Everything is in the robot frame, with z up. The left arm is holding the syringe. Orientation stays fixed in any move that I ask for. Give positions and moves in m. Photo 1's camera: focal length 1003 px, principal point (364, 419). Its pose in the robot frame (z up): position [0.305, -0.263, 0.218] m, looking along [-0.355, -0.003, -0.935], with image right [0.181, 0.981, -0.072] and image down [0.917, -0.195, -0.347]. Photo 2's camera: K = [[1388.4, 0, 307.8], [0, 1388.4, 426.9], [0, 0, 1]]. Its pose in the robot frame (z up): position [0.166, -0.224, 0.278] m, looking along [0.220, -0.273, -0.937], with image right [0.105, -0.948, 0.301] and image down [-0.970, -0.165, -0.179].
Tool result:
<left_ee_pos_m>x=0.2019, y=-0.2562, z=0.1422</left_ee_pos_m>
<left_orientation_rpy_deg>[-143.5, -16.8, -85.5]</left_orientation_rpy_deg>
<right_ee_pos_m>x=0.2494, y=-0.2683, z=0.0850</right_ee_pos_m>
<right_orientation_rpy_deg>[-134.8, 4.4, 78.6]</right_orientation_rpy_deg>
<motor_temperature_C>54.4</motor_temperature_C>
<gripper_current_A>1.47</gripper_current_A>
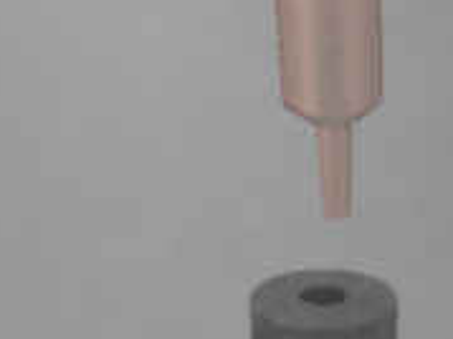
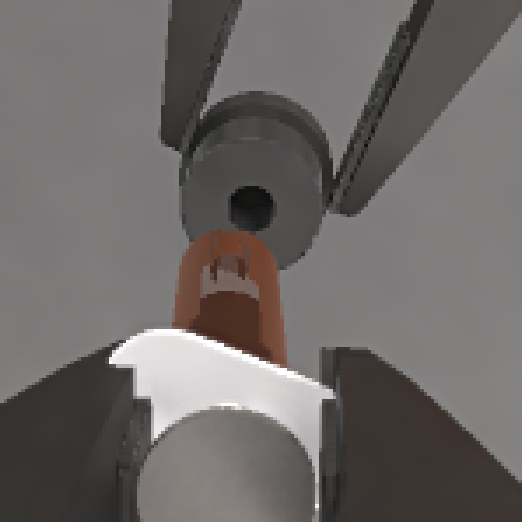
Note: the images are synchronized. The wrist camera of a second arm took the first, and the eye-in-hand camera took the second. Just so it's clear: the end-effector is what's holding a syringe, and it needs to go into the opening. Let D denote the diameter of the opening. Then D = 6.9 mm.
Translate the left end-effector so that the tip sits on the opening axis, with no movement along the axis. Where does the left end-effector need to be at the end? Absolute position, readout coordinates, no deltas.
x=0.2038, y=-0.2582, z=0.1442
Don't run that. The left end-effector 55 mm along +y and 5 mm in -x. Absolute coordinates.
x=0.1969, y=-0.2012, z=0.1422
